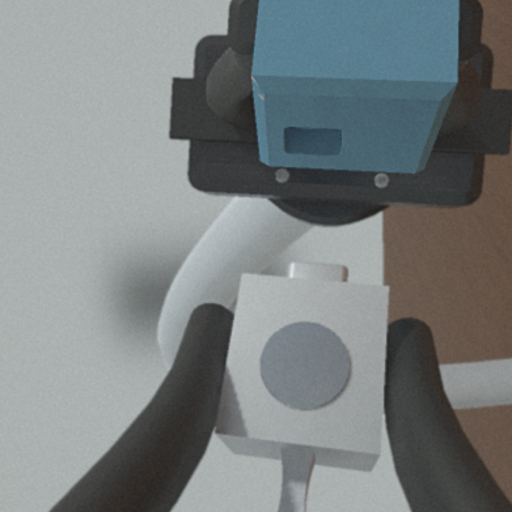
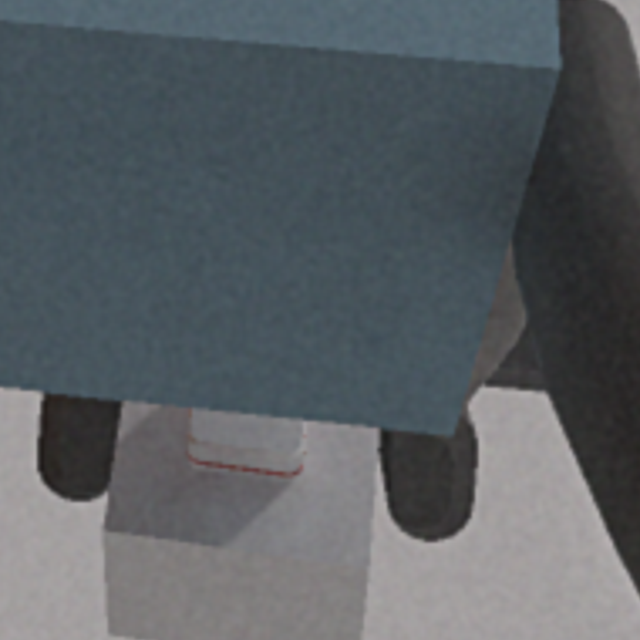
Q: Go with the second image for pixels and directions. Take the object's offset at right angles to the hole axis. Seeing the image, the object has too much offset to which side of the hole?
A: The left
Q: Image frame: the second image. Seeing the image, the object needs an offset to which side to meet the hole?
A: The right
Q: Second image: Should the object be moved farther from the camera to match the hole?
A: No
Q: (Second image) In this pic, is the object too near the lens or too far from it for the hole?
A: Too far
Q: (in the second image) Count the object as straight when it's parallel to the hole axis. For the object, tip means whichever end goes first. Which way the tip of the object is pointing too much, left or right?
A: It points too much to the left.
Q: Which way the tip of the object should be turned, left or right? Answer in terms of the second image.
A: It should be turned to the right.
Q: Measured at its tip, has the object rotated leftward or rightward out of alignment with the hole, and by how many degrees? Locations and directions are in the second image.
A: Leftward, 2°
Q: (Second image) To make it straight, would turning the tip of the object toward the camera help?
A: No
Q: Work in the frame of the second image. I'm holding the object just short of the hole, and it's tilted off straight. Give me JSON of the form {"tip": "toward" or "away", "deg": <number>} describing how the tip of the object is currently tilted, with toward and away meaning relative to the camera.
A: {"tip": "toward", "deg": 3}
